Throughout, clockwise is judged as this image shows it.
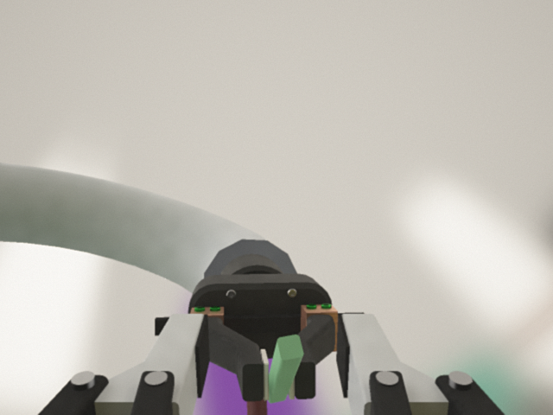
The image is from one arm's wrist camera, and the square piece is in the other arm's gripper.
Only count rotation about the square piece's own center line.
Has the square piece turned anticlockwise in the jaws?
yes
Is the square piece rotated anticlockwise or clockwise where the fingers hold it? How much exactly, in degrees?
8.9° anticlockwise
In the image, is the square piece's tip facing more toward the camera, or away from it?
toward
